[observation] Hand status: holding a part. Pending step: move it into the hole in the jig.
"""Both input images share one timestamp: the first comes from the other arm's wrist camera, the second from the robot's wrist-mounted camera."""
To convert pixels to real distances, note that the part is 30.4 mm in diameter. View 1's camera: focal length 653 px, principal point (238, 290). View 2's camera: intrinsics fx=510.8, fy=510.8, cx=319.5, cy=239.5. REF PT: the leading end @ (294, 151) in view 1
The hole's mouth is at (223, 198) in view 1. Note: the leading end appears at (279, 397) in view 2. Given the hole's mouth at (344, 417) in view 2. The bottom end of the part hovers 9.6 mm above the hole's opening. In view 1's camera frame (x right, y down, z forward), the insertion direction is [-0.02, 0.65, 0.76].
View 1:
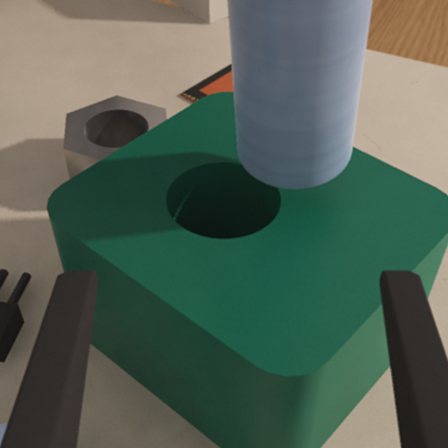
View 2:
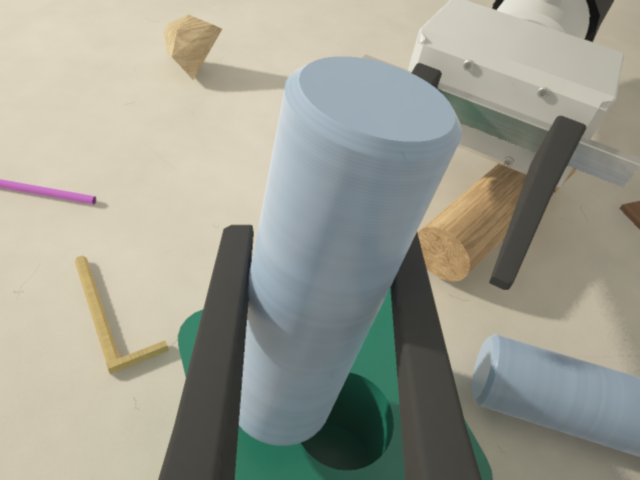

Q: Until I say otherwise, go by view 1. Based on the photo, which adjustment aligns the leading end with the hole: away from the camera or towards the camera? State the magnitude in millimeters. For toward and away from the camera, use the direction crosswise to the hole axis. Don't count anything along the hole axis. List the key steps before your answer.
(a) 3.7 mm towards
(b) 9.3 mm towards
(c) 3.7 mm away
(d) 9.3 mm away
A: View 1: leading end at (294, 151), hole at (223, 198)
View 2: leading end at (279, 397), hole at (344, 417)
Let g be the gap along the axis, d the offset away from view 1's camera, and s the offset to the right in view 1
s ≈ 18.3 mm
In view 1 it looks 12.6 mm out along the axis: 0.75 g + 0.66 d - 0.04 s = 12.6
In view 2 it looks -1.2 mm out along the axis: 0.39 g - 0.9 d + 0.19 s = -1.2
Solving: g = 9.6 mm, d = 9.3 mm
So: b
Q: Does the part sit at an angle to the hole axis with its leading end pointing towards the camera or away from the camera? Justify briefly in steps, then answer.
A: Leading end at (294, 151)
30 mm back along its center line: (297, 57)
If it were straight, that would be at (305, 46)
The difference has a component of 9.5 px towards the camera
At about 2.23 px/mm, that's 9.5 / 2.23 = 4.3 mm
Its top leans asin(4.3 / 30) = 8° that way, so its leading end points away from the camera
So: away
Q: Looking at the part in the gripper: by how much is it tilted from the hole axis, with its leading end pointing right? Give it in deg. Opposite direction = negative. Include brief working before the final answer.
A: Leading end at (294, 151)
30 mm back along its center line: (297, 57)
If it were straight, that would be at (305, 46)
The difference has a component of 7.9 px left
At about 4.33 px/mm, that's 7.9 / 4.33 = 1.8 mm
Its top leans asin(1.8 / 30) = 3° that way, so its leading end points right
So: 3
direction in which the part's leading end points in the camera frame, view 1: [0.05, 0.54, 0.84]
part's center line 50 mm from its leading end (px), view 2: (314, 289)
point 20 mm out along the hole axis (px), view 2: (353, 389)
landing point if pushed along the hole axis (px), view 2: (278, 410)
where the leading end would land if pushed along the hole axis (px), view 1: (291, 179)
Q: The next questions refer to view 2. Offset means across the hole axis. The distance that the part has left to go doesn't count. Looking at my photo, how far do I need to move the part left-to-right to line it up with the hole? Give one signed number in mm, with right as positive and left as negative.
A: +20.4 mm
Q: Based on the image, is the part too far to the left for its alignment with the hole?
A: Yes
